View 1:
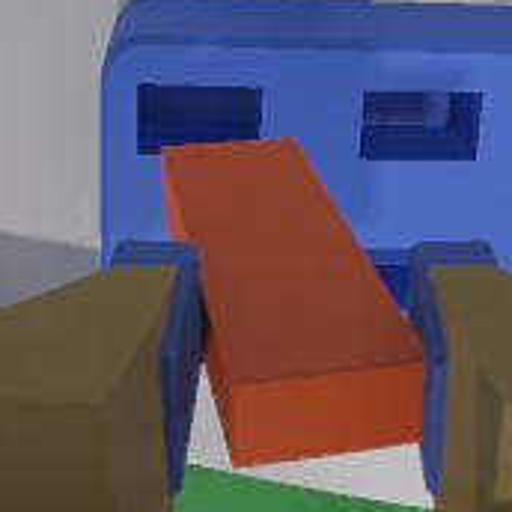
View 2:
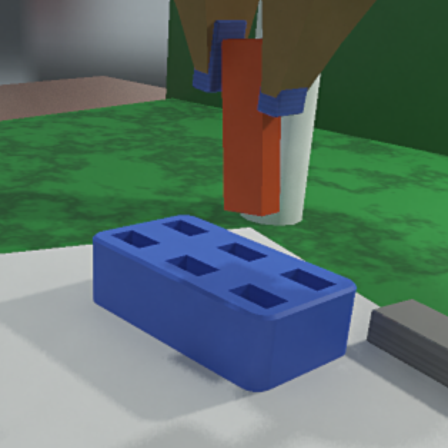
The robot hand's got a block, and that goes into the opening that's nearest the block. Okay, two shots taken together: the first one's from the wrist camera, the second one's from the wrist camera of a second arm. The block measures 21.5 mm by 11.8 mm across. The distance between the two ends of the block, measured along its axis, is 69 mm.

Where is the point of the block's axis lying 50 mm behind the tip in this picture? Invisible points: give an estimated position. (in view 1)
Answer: (294, 330)
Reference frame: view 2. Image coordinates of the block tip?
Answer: (251, 211)
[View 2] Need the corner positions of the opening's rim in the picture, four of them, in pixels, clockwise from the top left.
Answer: (227, 290), (249, 283), (289, 301), (266, 309)
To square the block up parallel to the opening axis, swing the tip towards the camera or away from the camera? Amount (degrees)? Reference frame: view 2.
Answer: away, 5.1 degrees
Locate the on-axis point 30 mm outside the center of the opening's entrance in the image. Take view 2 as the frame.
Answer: (264, 232)
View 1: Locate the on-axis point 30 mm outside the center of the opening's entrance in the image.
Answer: (199, 179)
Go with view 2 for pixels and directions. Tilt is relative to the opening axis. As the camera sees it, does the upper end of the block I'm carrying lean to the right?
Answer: No
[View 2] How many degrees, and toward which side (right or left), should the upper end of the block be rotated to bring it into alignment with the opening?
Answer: 5.5° to the right
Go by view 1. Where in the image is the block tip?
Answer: (228, 174)
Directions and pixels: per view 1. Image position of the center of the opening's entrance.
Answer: (199, 121)
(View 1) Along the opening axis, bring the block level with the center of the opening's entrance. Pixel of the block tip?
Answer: (222, 99)
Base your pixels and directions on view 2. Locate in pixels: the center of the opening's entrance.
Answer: (257, 295)
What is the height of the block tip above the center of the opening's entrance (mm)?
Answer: 39.1 mm
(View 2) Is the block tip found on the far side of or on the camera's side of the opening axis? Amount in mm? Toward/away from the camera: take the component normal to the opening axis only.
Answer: camera's side, 0.6 mm
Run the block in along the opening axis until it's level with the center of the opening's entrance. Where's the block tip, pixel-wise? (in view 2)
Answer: (243, 294)
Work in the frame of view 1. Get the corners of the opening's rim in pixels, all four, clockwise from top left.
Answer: (137, 83), (263, 87), (259, 158), (136, 154)
